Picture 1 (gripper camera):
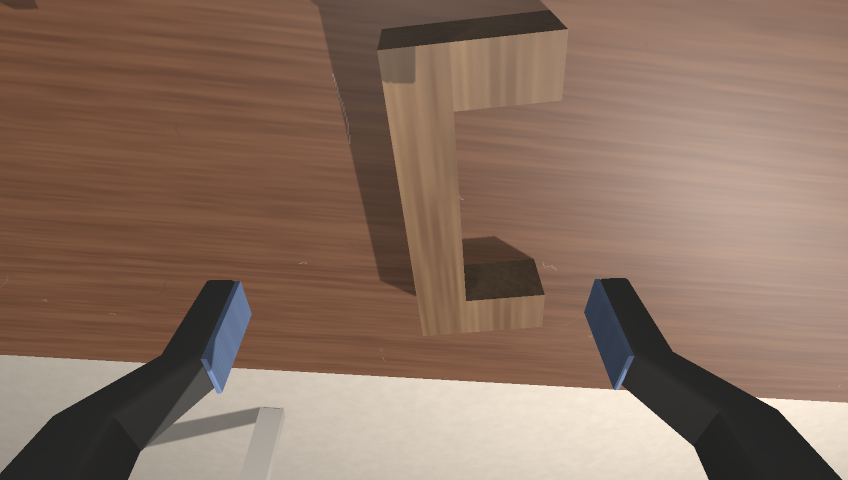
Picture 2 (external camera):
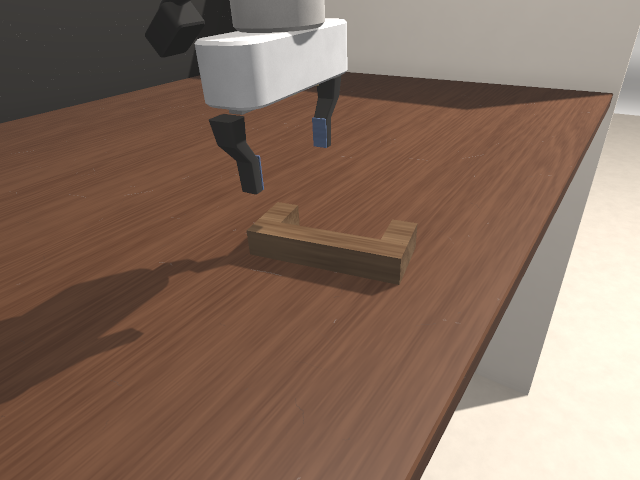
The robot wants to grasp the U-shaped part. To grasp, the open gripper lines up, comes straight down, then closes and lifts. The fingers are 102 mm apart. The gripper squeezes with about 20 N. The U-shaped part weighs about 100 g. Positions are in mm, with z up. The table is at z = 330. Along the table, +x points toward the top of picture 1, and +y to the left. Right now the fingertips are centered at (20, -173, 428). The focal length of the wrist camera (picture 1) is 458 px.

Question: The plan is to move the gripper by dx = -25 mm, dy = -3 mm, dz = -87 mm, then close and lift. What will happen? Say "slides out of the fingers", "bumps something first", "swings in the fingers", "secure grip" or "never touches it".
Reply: secure grip

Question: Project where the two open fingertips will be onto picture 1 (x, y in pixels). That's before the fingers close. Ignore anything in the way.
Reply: (319, 203) and (531, 202)

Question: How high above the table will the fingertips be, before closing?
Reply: 11 mm
